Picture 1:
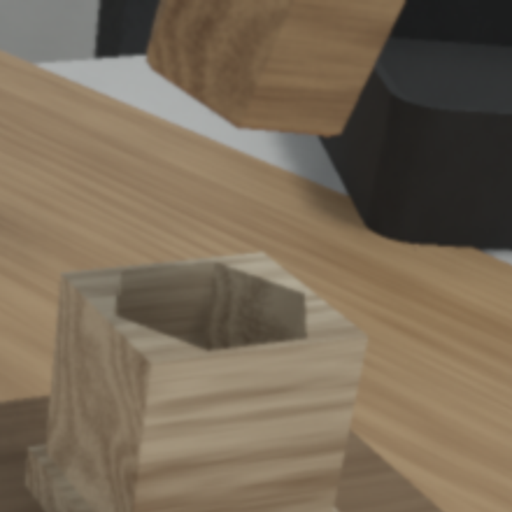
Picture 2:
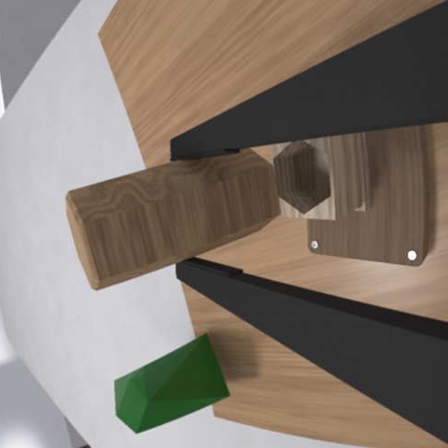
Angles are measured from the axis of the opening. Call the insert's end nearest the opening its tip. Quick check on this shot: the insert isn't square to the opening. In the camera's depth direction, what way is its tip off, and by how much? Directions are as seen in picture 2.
Toward the camera, 16°
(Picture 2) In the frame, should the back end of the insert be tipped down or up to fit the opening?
up
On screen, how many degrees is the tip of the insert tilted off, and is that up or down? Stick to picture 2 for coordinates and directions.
5°, up
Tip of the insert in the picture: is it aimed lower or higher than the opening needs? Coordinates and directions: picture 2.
higher
